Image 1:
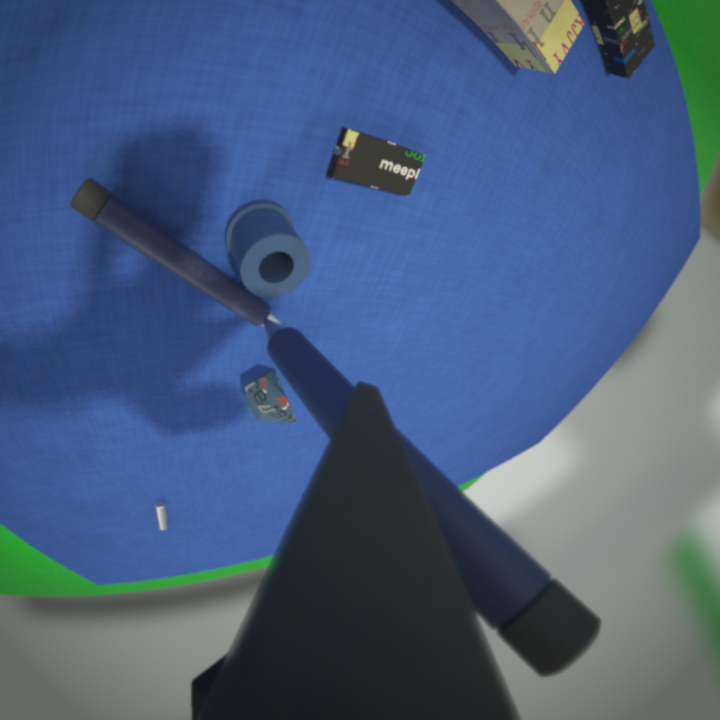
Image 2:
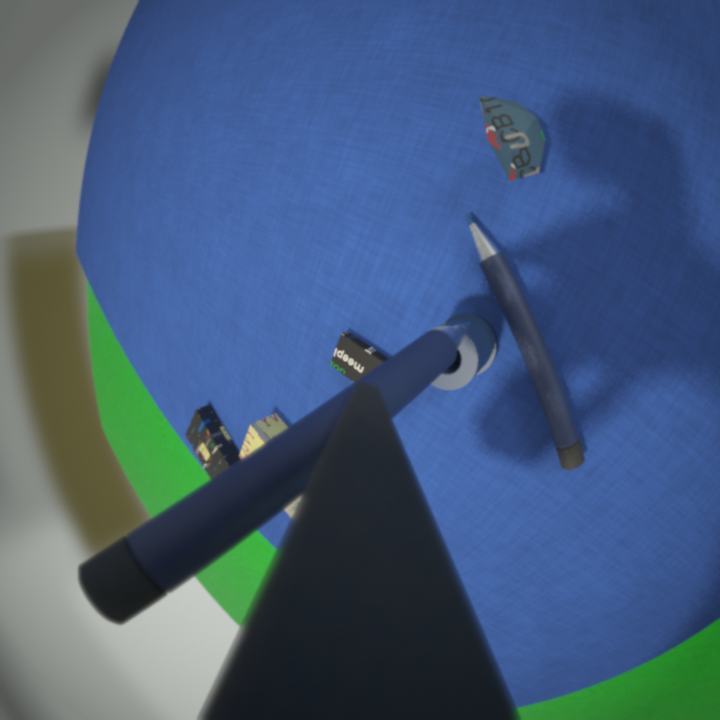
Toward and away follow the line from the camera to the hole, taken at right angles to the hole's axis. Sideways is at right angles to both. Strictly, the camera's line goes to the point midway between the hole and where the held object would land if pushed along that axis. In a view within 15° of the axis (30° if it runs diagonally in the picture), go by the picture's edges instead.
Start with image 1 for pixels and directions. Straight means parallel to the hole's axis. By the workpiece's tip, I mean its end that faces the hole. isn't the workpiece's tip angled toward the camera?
no
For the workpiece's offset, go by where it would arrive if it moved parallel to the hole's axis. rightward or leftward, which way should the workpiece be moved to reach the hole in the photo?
rightward
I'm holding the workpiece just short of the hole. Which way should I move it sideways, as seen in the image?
Right.
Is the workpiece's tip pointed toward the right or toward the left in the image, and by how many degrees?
Toward the left, 9°
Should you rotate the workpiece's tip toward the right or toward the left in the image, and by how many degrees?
Toward the right, 9°
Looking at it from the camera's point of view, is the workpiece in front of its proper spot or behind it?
behind
